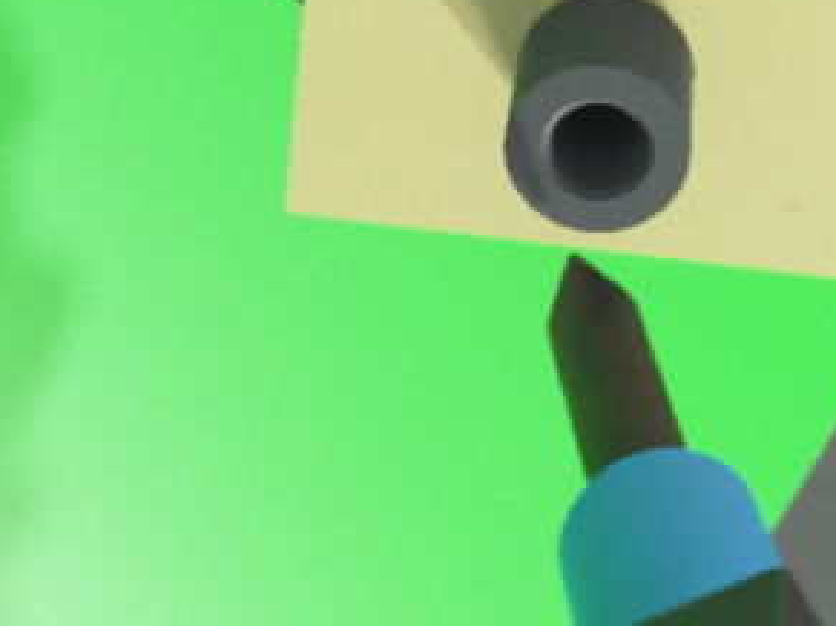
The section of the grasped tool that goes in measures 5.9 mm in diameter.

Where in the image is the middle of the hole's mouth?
(597, 150)
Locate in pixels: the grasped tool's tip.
(573, 257)
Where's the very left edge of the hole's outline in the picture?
(548, 145)
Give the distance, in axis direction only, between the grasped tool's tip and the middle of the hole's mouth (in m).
0.0021
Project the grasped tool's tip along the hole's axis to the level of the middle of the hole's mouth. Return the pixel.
(575, 239)
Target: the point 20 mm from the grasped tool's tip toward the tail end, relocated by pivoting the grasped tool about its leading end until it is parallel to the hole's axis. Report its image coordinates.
(551, 449)
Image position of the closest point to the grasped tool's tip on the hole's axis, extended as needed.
(595, 167)
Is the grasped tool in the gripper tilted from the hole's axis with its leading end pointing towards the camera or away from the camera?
Away
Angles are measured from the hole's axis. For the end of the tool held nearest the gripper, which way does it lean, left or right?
right
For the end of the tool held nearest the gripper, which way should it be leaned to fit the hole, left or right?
left
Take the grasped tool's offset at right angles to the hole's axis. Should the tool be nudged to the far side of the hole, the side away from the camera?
No
